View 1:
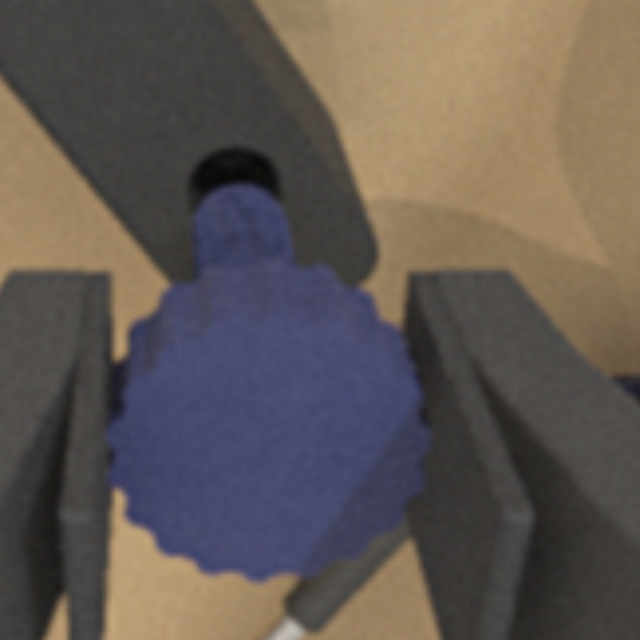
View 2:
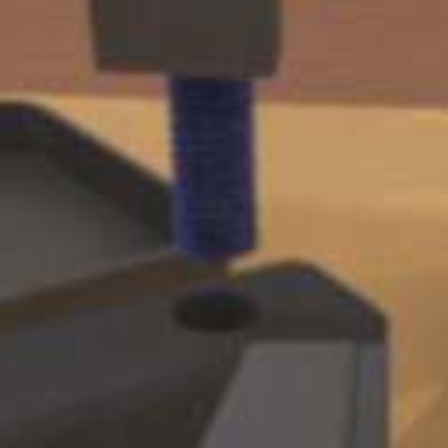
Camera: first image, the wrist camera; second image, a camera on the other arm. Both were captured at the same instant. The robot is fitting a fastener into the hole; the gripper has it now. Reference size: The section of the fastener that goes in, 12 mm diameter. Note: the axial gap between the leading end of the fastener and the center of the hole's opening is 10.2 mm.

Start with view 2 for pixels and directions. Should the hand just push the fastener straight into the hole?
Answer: Yes. It's lined up and straight, so slide it straight in.
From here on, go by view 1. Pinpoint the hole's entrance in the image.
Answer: [234, 193]
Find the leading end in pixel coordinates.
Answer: [239, 229]
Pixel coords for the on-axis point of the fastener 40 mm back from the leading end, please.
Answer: [261, 401]
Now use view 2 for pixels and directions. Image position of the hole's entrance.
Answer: [216, 311]
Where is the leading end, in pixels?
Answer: [217, 245]
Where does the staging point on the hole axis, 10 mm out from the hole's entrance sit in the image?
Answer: [213, 247]
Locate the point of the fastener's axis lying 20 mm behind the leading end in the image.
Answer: [211, 105]
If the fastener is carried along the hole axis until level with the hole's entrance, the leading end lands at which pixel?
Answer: [219, 311]
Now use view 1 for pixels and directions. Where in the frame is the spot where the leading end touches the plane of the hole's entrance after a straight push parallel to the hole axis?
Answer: [235, 197]
